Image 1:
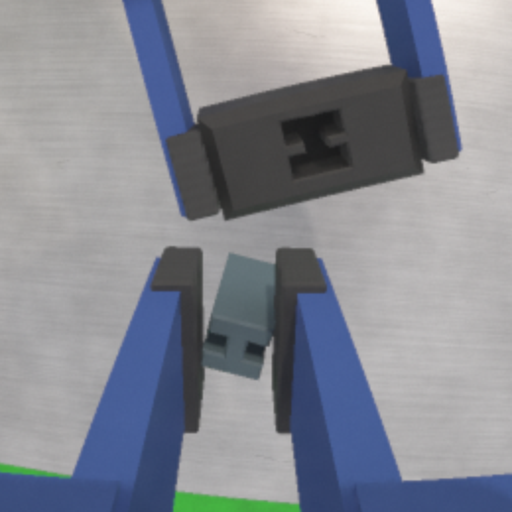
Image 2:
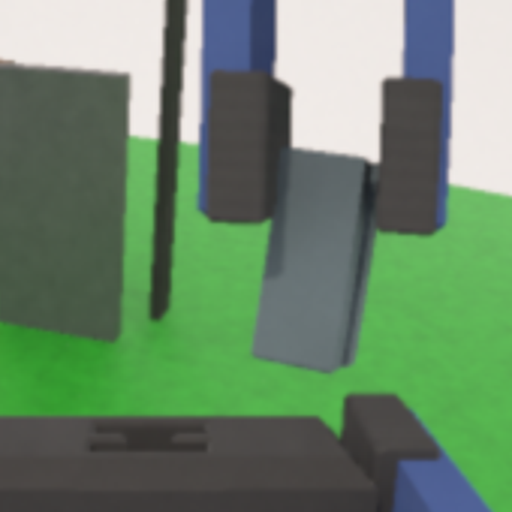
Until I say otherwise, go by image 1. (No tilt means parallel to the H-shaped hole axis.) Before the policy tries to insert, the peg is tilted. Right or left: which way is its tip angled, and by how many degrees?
Right, 7 degrees

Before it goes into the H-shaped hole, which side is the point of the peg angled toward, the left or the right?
It's angled toward the right.

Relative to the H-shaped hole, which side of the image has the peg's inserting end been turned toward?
Right

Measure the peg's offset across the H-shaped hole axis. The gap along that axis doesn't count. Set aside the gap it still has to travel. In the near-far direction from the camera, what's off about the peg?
It's too far from the camera.

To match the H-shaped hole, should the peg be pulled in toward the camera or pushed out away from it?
Pulled in

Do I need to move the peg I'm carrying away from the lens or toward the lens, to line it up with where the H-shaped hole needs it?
I need to move it toward the lens.

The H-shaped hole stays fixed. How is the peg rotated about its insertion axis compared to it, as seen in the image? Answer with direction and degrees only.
clockwise 27 degrees

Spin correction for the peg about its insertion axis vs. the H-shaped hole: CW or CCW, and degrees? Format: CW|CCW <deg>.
CCW 27

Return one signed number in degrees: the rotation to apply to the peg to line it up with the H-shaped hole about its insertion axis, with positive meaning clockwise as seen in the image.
-27

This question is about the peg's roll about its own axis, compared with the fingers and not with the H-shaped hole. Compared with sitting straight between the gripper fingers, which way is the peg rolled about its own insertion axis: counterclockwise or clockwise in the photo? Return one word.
clockwise

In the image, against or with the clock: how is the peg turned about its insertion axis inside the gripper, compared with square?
with the clock

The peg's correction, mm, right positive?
21 mm

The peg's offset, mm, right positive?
-21 mm
